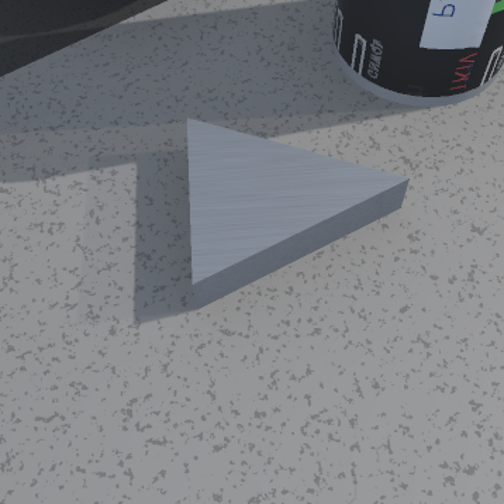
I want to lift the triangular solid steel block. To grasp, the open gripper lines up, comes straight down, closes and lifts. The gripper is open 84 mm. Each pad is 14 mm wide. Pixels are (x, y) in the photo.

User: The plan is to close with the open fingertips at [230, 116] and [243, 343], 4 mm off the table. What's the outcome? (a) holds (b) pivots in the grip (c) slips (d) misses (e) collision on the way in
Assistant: a
